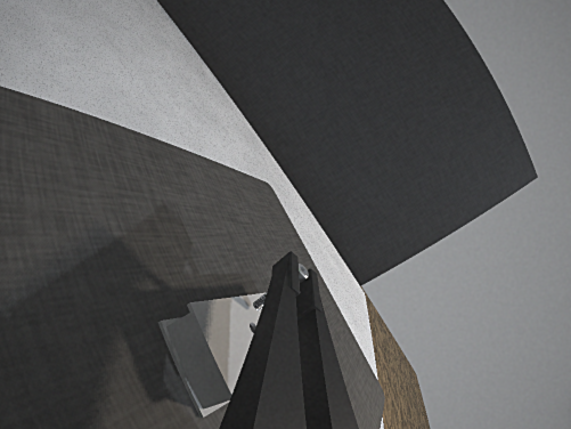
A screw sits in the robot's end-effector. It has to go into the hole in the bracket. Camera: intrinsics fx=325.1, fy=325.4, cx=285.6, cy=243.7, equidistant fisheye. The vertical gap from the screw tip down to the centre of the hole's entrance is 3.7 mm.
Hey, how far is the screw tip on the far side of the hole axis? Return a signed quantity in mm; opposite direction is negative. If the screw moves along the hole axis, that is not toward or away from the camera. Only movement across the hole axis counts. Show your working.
Leading end at (256,306), hole at (253,328)
Gap along the axis ≈ 3.7 mm
Pushed straight in, it lands at (251,309)
Its miss has a component of 7.0 px to the far side
Scale that way ≈ 0.86 px/mm
Offset = 7.0 / 0.86 = 8.1 mm
So: 8.1

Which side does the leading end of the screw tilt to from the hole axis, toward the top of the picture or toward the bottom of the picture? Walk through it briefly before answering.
Leading end at (256,306)
30 mm back along its center line: (294,276)
If it were straight, that would be at (300,282)
The difference has a component of 7.6 px toward the top of the picture
At about 1.88 px/mm, that's 7.6 / 1.88 = 4.0 mm
Its back end leans asin(4.0 / 30) = 8° that way, so its leading end points toward the bottom of the picture
So: Down

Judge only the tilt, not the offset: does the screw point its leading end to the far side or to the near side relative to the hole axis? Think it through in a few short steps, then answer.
Leading end at (256,306)
30 mm back along its center line: (294,276)
If it were straight, that would be at (300,282)
The difference has a component of 1.4 px to the near side
At about 0.61 px/mm, that's 1.4 / 0.61 = 2.3 mm
Its back end leans asin(2.3 / 30) = 4° that way, so its leading end points to the far side
So: Far side
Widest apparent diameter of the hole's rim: 13 px
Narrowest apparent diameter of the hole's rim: 7 px
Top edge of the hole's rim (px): (250,322)
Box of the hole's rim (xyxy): [249, 322, 257, 334]
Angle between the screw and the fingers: 90°
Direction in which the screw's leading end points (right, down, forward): [-0.71, 0.61, 0.35]
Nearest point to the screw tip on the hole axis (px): (258,325)
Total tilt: 9°
